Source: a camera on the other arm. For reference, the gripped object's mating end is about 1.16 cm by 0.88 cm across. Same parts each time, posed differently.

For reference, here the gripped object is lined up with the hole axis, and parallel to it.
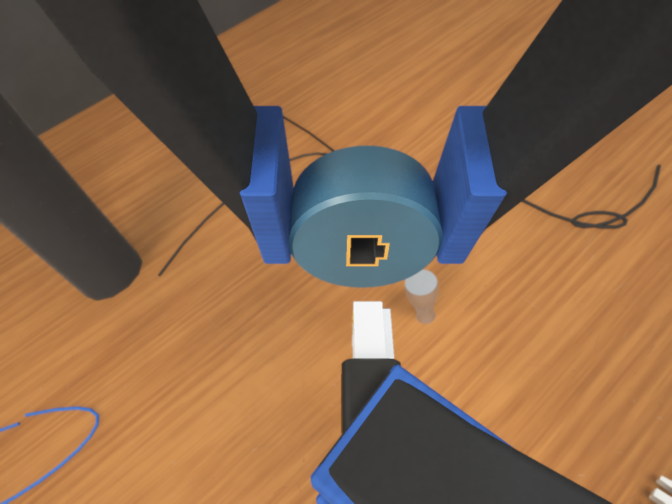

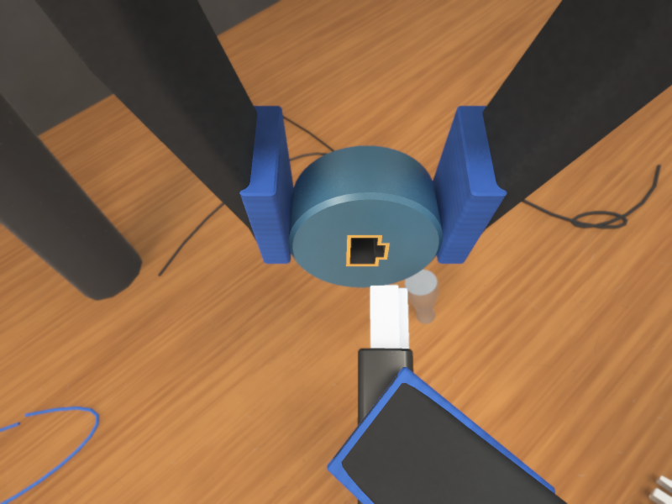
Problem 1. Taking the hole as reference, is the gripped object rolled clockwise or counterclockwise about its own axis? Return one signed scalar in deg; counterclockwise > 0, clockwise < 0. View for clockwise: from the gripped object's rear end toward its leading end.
7.1
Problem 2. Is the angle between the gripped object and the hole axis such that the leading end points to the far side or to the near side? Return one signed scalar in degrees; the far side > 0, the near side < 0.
-19.2
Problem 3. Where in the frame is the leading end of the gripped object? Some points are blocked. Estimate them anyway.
(384, 290)
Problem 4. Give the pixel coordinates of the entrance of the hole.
(363, 251)
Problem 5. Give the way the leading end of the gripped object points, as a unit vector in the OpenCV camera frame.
[0.02, -0.96, 0.29]

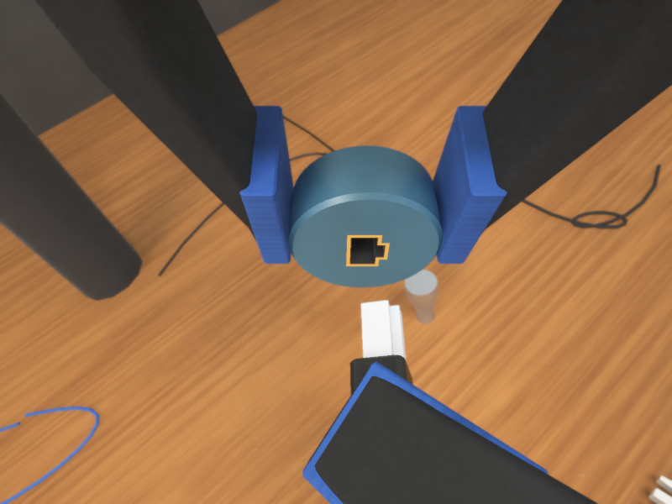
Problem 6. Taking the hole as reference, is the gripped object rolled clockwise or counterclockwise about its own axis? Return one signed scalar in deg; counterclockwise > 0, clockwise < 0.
14.9
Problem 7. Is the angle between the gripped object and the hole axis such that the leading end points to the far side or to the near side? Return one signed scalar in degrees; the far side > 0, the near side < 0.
-2.0
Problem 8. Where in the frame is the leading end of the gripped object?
(378, 311)
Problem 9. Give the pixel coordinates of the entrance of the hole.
(363, 251)
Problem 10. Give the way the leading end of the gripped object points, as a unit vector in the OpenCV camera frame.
[0.00, -0.83, 0.56]

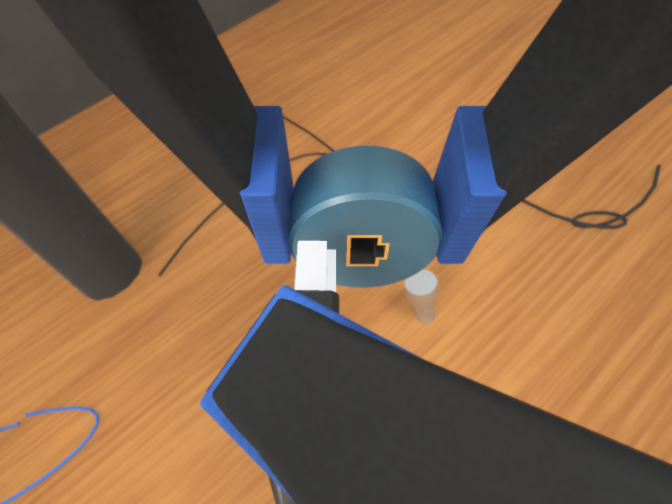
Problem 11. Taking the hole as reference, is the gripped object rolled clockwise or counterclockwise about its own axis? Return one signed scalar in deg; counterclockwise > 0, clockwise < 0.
-0.2
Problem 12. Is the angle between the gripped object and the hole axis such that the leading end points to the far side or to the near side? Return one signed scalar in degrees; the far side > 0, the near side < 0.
0.4
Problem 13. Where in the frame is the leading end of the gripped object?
(313, 255)
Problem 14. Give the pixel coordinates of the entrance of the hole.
(363, 251)
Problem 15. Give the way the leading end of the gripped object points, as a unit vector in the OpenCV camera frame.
[0.00, -0.80, 0.60]
